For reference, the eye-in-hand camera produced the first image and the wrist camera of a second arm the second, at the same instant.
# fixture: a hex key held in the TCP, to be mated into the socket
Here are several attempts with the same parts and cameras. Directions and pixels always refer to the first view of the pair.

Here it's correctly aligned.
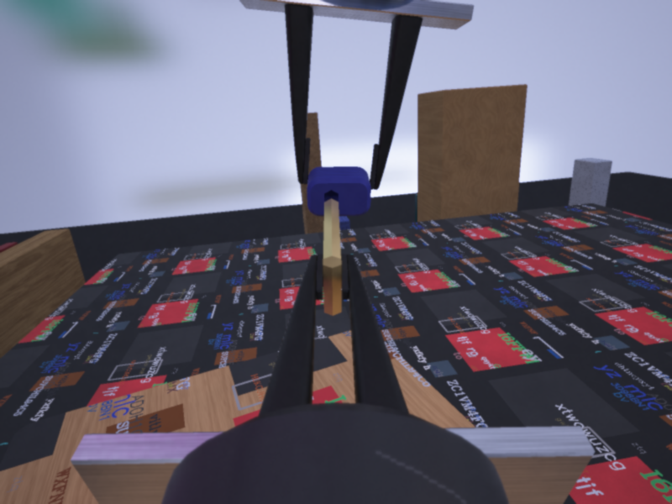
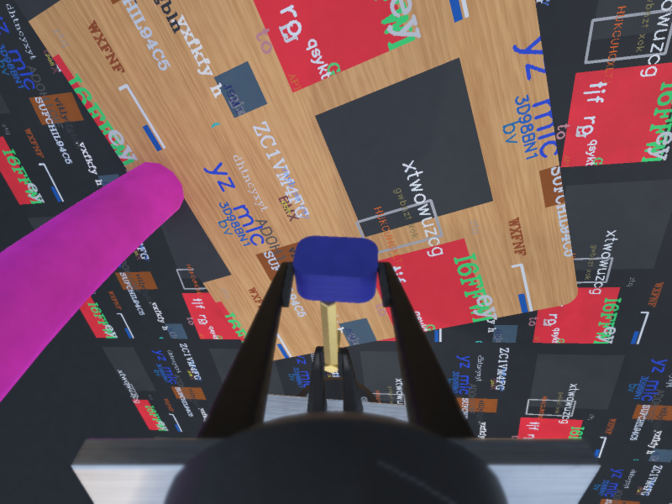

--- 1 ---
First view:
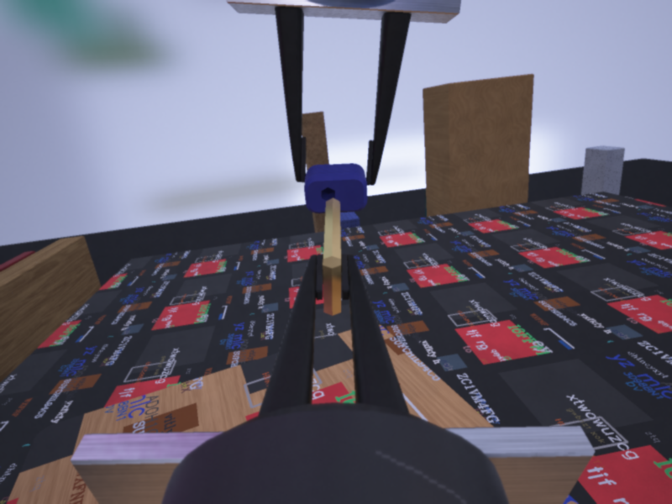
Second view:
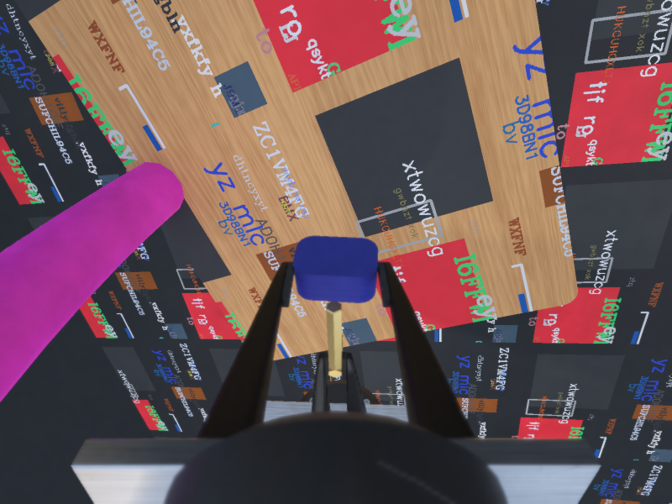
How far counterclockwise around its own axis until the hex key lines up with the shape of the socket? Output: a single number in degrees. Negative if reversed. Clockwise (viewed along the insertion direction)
2

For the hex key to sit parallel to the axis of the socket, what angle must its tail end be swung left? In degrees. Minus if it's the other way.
-1

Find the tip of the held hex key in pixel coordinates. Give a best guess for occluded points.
[333, 204]

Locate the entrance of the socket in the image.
[328, 194]

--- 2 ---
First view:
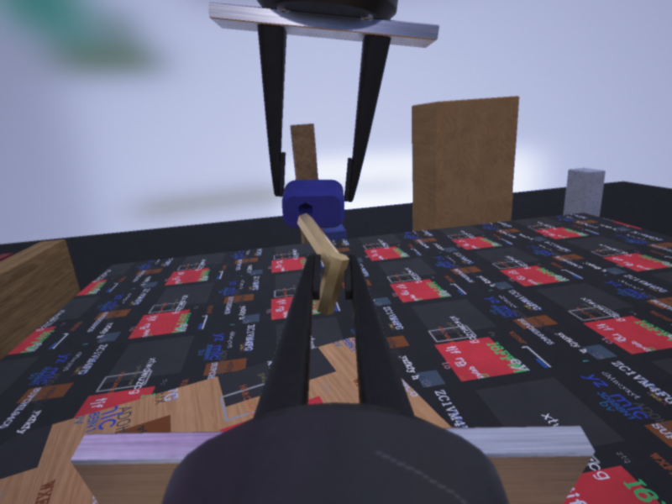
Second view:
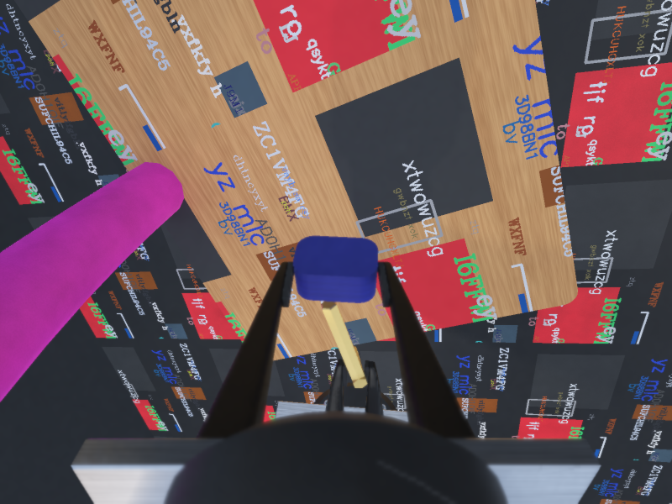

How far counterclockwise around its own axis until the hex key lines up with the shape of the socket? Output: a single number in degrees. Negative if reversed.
17

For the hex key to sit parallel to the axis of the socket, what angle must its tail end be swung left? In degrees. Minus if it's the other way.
14

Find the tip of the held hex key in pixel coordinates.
[304, 220]

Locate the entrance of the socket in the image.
[305, 209]

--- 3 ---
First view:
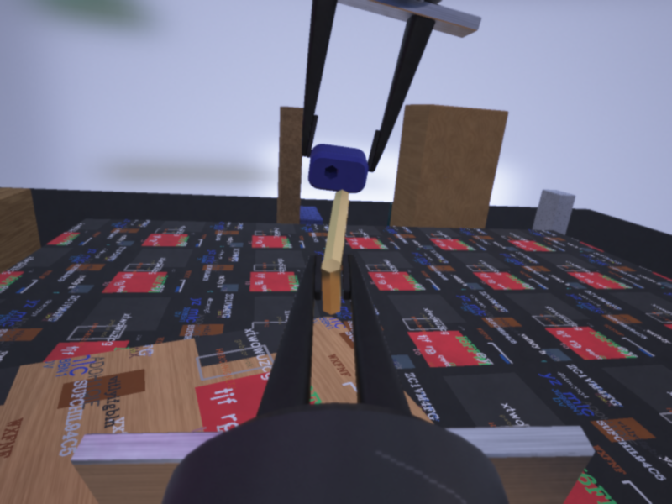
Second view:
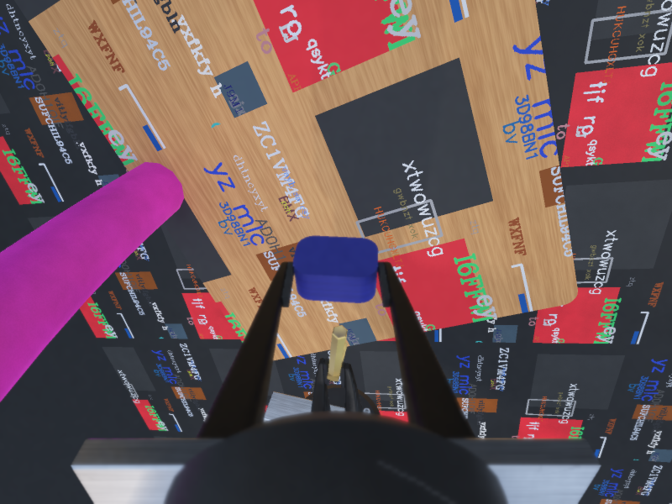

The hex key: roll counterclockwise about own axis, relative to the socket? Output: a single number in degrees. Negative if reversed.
9

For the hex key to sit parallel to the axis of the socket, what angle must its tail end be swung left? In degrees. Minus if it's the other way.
-6

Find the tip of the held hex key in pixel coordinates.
[342, 196]

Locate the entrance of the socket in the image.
[331, 172]

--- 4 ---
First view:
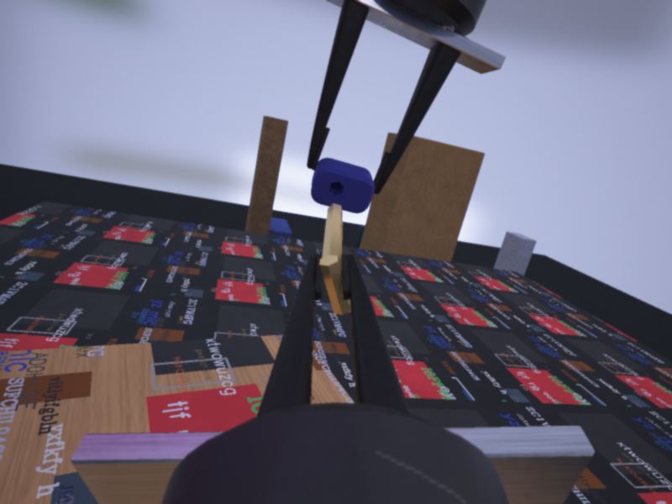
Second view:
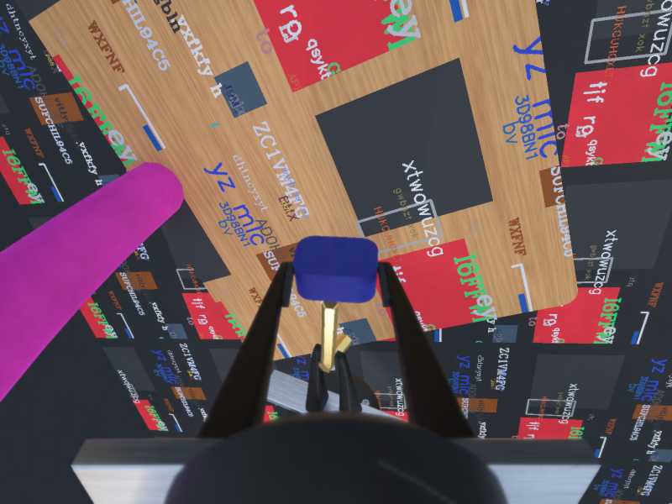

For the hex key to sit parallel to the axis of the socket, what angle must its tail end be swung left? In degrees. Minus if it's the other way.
-3

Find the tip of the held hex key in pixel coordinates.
[335, 210]

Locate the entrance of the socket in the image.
[336, 188]

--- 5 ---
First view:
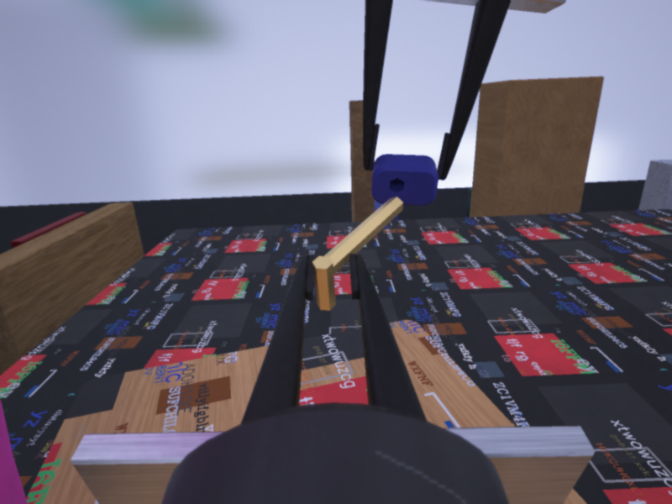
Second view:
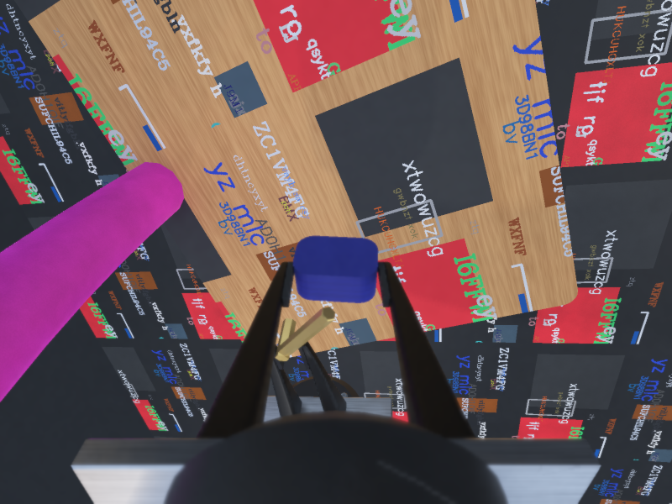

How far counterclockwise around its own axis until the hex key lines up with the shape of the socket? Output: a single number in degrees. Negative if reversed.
0

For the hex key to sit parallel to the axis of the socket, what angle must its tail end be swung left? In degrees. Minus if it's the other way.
-31

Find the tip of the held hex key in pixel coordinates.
[397, 203]

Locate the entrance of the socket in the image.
[396, 185]
